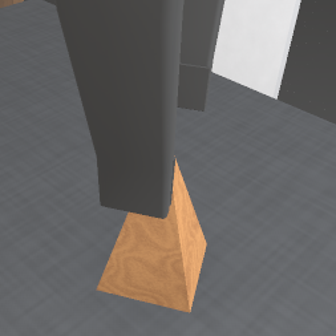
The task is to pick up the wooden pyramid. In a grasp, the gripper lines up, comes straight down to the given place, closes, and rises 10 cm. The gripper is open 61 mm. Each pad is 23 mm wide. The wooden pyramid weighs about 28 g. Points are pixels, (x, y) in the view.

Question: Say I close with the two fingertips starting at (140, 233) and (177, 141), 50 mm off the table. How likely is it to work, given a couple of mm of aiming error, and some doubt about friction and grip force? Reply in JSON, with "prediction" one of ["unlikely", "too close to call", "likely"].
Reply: {"prediction": "likely"}
